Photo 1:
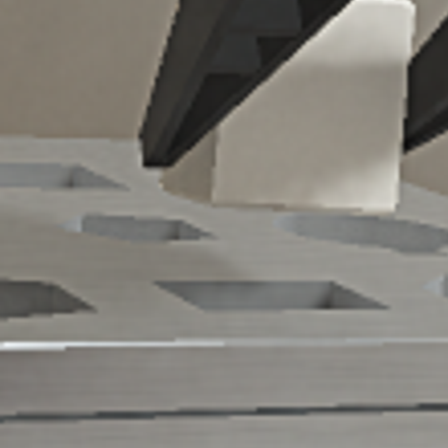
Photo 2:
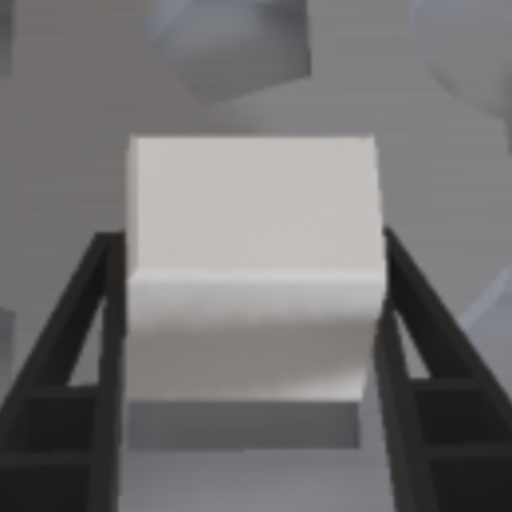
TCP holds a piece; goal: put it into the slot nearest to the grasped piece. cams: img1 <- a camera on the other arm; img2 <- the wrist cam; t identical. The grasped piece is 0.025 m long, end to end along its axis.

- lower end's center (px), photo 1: [275, 204]
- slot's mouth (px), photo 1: [271, 295]
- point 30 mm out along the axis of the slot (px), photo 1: [293, 36]
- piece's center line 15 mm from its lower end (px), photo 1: [288, 74]
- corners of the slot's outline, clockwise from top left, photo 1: [149, 281], [332, 281], [394, 309], [203, 311]
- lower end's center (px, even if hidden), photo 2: [240, 331]
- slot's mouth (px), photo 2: [242, 374]
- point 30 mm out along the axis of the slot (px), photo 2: [248, 244]
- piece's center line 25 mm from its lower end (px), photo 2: [255, 202]
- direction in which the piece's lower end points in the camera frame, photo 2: [-0.04, 0.65, 0.76]
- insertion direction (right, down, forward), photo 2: [-0.01, 0.61, 0.79]
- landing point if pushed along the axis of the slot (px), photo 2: [238, 373]
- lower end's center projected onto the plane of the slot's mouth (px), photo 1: [267, 295]
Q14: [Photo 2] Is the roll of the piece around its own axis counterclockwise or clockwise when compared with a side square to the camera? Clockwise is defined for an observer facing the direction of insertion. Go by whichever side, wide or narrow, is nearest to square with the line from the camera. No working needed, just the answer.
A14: counterclockwise
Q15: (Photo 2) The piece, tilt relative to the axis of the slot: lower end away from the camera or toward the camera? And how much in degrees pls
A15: toward, 3°
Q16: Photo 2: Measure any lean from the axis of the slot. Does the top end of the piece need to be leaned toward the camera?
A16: Yes
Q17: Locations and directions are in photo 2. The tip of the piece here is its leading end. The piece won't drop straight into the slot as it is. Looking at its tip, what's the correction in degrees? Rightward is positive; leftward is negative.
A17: +2°
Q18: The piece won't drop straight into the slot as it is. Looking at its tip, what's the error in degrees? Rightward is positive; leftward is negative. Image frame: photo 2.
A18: -2°
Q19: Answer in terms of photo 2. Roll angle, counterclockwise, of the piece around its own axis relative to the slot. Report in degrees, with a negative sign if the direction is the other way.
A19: 0
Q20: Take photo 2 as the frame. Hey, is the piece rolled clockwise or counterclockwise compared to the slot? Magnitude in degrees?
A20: 0°
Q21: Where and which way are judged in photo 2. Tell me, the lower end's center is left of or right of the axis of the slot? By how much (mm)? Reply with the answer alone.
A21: left, 0.4 mm
